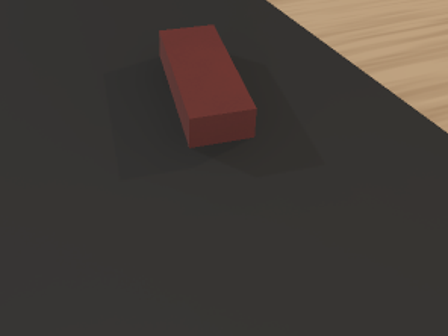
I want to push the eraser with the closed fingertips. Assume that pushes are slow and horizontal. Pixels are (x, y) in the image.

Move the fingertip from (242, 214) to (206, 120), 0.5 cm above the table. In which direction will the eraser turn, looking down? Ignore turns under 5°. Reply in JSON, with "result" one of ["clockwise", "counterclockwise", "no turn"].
{"result": "no turn"}
